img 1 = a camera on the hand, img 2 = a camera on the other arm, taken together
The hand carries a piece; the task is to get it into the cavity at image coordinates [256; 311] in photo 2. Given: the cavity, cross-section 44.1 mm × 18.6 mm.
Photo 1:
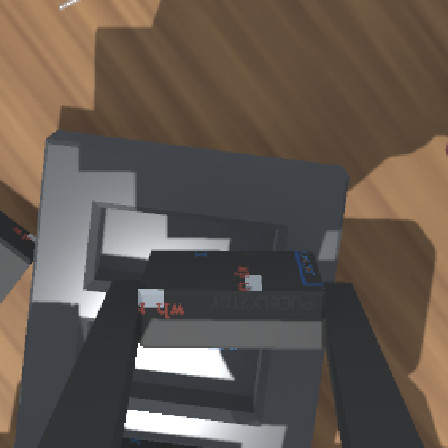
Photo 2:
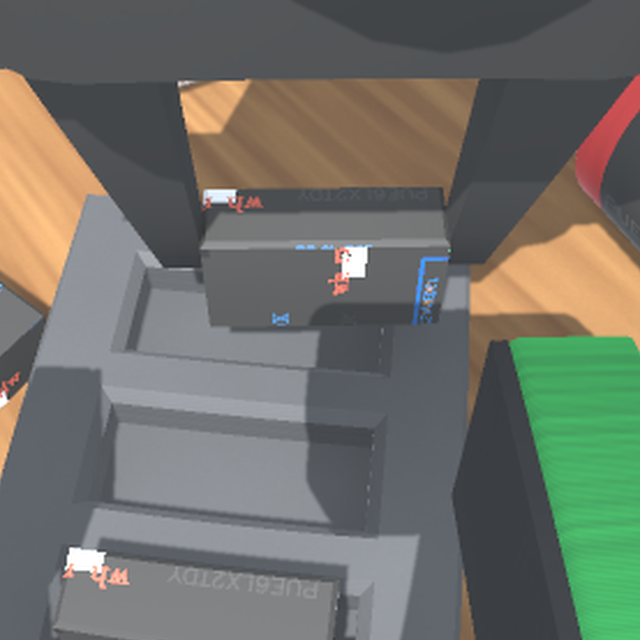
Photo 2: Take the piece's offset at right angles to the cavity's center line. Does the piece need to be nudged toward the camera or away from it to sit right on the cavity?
Away from it
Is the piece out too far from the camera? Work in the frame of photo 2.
No
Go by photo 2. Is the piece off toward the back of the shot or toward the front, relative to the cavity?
Toward the front
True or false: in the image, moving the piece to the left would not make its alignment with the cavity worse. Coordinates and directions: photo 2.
True
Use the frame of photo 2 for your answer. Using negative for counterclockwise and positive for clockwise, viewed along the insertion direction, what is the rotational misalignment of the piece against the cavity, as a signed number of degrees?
-7°
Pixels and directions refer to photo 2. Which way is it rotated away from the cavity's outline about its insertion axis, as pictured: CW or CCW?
CCW
